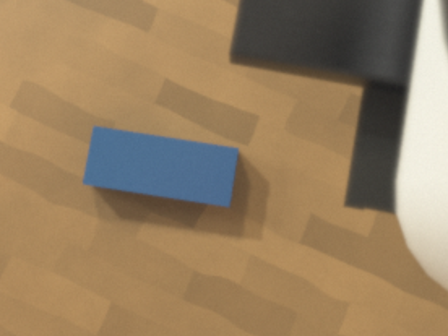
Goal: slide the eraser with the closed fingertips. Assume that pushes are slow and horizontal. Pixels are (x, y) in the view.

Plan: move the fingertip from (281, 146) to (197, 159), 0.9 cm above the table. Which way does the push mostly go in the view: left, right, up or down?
left

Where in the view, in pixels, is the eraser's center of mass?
(163, 166)

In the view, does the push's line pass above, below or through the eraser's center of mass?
Through it

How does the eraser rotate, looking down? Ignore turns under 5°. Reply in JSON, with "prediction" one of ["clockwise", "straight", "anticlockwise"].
{"prediction": "straight"}
